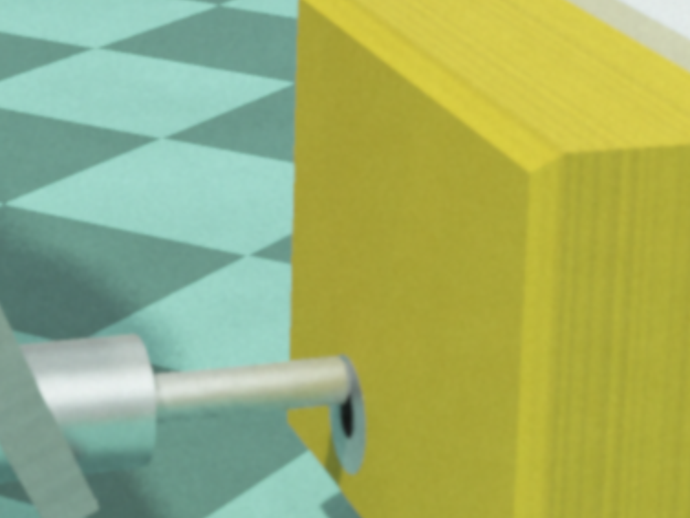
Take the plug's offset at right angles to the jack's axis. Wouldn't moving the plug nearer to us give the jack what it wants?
No
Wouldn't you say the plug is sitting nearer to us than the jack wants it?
Yes
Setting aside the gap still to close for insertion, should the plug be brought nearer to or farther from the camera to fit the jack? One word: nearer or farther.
farther
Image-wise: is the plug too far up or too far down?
Too far up
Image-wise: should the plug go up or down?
Down
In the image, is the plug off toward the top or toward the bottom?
Top
